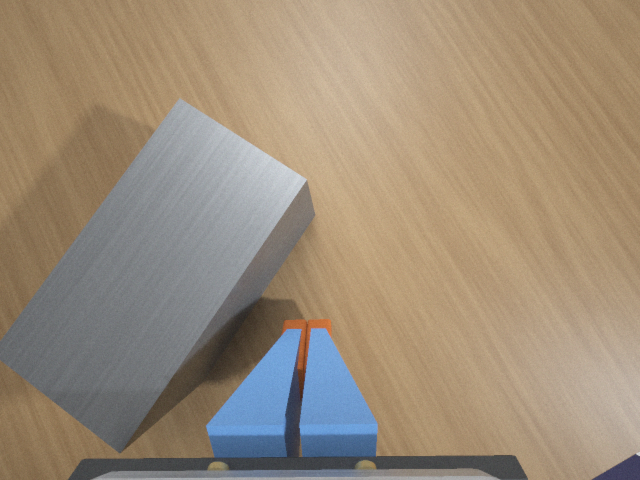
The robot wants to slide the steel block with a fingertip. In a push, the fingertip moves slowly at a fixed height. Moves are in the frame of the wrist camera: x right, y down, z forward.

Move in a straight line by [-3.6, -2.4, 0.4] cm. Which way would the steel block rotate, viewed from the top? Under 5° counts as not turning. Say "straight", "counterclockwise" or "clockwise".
straight
